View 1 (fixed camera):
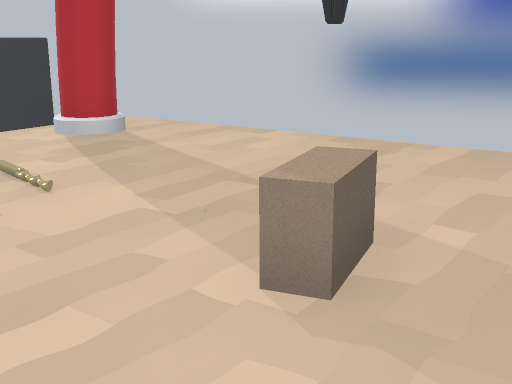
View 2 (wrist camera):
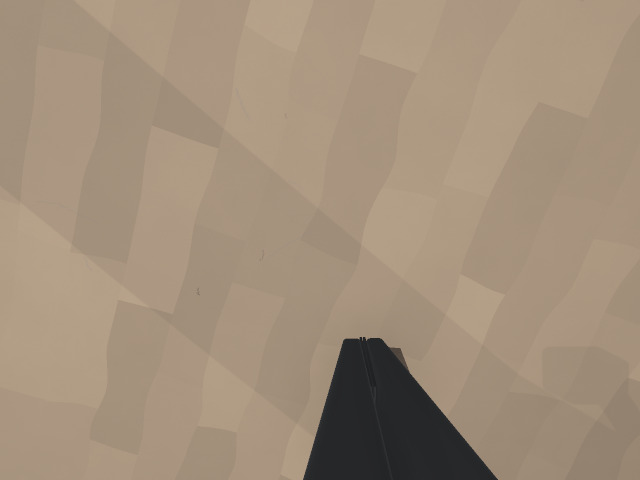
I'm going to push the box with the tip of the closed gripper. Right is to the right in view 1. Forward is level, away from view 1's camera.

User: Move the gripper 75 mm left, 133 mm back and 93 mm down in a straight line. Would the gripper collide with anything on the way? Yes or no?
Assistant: No
